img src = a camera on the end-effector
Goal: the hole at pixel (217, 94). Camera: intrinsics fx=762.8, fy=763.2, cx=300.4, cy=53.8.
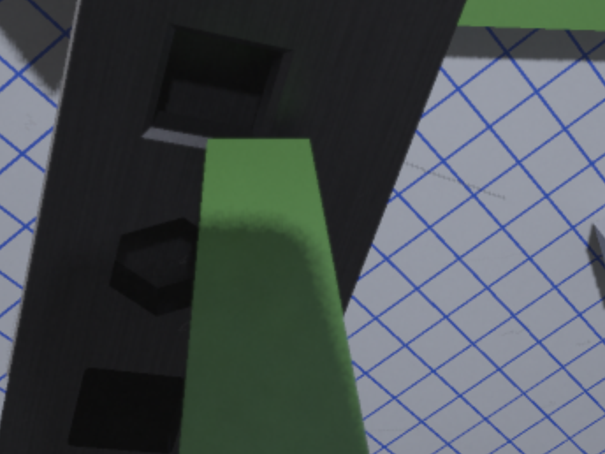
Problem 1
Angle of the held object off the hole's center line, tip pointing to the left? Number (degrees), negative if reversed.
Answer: -3

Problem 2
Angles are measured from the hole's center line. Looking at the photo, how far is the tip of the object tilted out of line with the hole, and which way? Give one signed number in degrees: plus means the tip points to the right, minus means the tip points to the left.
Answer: 3°

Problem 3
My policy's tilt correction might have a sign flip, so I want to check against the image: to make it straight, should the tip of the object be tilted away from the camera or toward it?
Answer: The tip should be tilted toward the camera.

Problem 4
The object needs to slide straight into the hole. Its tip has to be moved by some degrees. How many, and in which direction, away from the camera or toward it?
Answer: 4 degrees, toward the camera.

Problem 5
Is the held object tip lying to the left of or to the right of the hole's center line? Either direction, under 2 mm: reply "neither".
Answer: right

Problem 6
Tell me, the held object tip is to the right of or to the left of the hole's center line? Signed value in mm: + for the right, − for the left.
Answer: +4.3

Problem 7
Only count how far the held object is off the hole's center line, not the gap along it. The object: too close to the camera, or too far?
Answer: Too far

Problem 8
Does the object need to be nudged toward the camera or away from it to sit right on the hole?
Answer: Toward it

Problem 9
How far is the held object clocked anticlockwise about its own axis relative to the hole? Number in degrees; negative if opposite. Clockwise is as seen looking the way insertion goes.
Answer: +14

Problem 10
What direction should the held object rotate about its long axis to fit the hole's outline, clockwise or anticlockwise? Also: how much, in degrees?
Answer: clockwise, 14°

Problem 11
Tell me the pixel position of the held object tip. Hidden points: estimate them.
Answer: [257, 182]

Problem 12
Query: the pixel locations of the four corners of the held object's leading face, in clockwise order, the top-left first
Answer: [210, 140], [305, 140], [301, 221], [211, 222]

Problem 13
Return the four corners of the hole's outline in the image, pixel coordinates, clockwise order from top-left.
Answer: [174, 32], [285, 56], [256, 150], [150, 131]

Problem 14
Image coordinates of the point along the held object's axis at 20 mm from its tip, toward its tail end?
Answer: [261, 263]

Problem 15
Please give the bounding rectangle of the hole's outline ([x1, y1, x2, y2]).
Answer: [150, 32, 285, 150]

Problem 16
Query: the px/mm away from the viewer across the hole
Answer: 6.2

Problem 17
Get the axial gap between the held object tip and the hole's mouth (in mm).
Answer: 3.6 mm

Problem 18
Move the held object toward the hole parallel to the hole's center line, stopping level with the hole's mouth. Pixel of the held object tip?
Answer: [255, 168]
